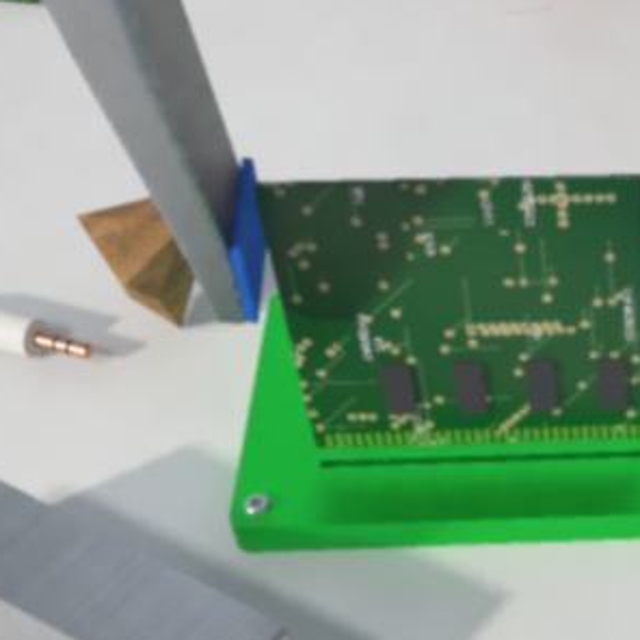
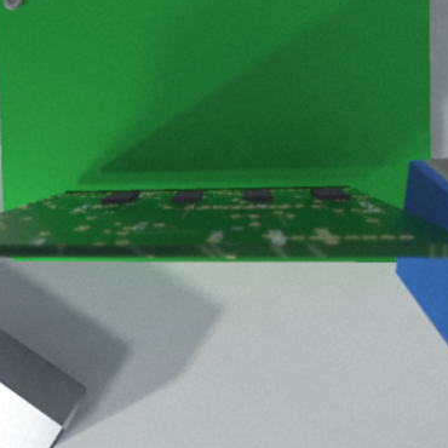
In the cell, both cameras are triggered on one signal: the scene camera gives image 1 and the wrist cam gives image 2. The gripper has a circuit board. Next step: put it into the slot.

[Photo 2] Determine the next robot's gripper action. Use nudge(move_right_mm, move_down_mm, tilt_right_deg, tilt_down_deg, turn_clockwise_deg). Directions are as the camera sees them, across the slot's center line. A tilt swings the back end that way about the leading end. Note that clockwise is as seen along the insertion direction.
nudge(0.0, 0.1, 0, 0, 0)

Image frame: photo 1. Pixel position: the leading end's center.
(486, 440)

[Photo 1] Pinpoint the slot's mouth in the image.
(488, 458)

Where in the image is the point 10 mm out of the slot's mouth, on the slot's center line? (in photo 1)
(484, 424)

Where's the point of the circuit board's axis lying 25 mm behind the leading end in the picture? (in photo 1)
(474, 351)

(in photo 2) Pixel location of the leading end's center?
(200, 194)

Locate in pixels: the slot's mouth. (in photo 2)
(201, 192)

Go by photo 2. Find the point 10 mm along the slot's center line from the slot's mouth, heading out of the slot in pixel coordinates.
(199, 196)

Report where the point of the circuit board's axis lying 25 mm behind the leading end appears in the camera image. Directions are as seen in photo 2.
(192, 207)

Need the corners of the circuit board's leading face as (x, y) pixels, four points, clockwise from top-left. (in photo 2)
(64, 193), (347, 188), (348, 195), (64, 200)

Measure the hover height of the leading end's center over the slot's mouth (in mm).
5.3

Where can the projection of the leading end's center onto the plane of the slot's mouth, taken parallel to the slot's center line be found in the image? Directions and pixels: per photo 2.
(201, 192)

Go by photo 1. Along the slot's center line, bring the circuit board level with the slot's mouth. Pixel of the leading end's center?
(488, 458)
